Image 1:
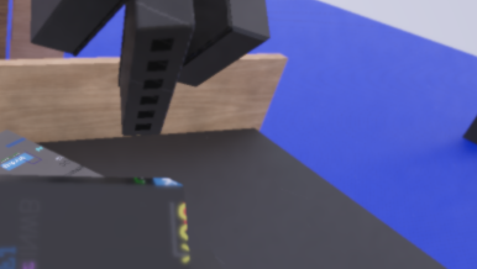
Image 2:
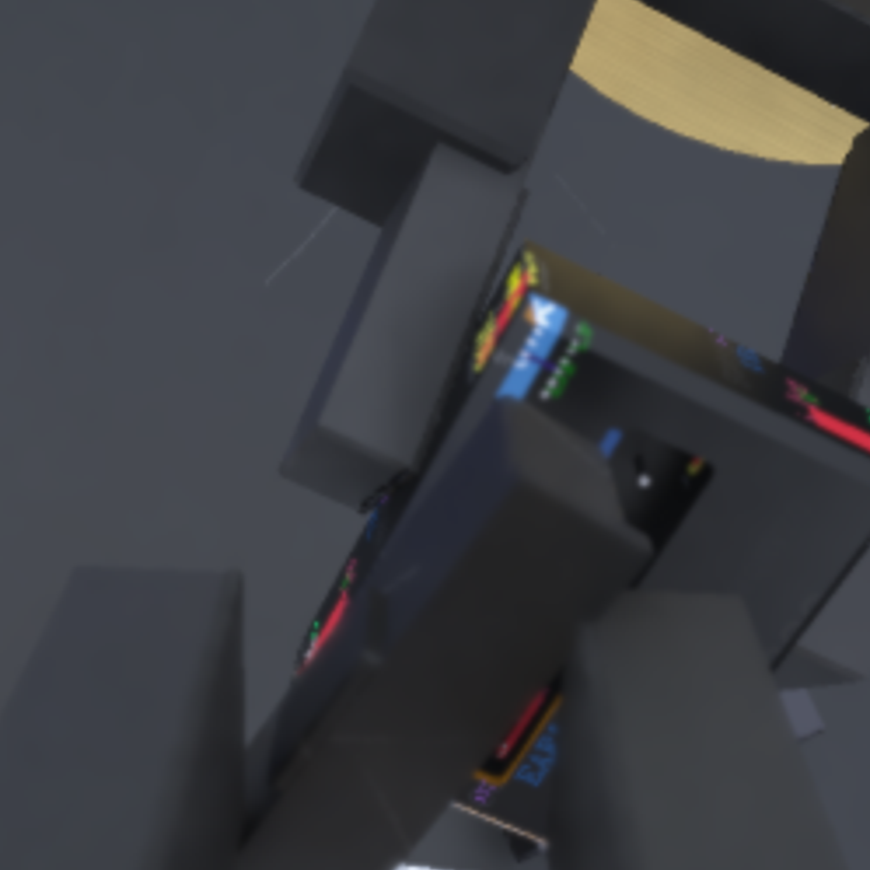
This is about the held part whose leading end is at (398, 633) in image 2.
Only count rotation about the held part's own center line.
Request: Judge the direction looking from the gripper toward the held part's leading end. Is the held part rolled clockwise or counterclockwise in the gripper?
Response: Clockwise
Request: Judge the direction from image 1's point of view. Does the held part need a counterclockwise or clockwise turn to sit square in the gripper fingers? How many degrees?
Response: 30 degrees clockwise
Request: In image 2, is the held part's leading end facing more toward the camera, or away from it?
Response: Away
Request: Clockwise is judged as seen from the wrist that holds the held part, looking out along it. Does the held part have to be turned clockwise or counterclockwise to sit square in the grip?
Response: Counterclockwise
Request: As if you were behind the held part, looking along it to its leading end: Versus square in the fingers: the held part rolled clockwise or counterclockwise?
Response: Clockwise
